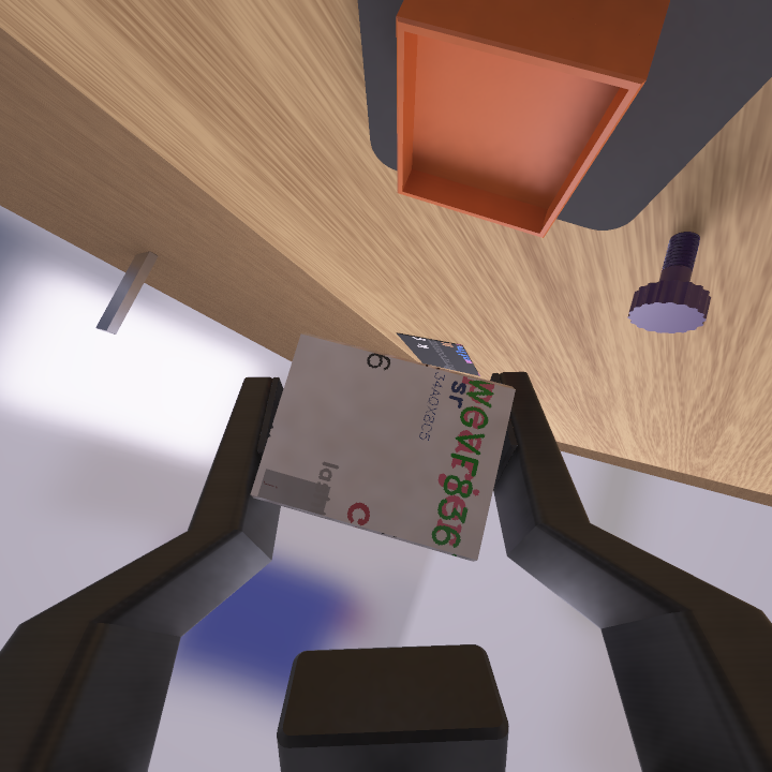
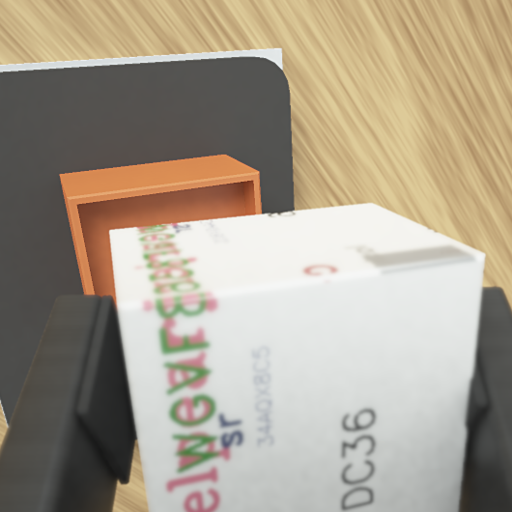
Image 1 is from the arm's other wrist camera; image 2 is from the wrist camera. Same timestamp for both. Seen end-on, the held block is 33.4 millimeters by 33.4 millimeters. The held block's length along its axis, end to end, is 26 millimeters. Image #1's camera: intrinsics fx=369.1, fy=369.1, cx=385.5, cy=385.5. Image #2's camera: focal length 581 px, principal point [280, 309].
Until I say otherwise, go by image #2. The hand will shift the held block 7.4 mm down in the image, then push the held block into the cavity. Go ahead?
Not yet. Swing the held block's rear end 5.6° right and 2.2° down in the image, pivoting on its leading end. Then make that move, and slide it straight in.

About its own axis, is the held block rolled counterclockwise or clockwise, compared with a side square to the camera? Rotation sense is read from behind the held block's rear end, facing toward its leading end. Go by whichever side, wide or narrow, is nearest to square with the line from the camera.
clockwise
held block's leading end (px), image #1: [404, 377]
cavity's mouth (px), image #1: [486, 153]
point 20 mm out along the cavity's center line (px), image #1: [453, 239]
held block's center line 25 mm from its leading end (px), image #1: [369, 505]
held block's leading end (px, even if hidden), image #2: [254, 336]
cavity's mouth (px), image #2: [180, 274]
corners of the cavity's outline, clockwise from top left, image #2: [76, 204], [253, 180], [263, 331], [109, 366]
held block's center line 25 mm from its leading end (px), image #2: [318, 438]
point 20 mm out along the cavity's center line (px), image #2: [206, 311]
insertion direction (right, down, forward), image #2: [-0.38, -0.38, 0.85]
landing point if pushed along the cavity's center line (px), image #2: [176, 240]
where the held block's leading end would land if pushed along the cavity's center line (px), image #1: [478, 181]
